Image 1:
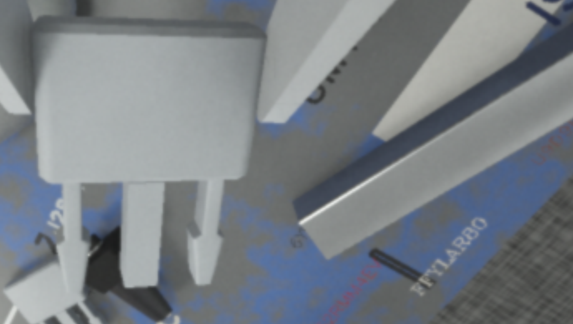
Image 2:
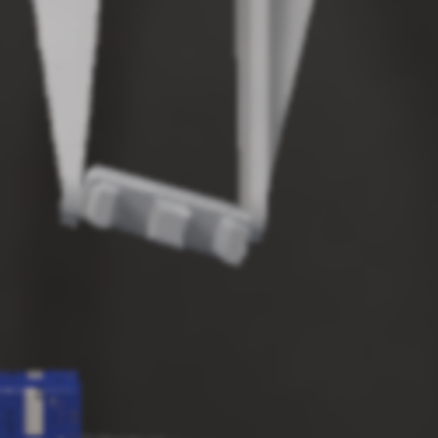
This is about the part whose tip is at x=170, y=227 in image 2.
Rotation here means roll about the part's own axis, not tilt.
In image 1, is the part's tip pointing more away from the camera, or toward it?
away
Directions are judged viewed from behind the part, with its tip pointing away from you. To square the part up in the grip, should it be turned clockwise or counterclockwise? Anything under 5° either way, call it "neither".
clockwise
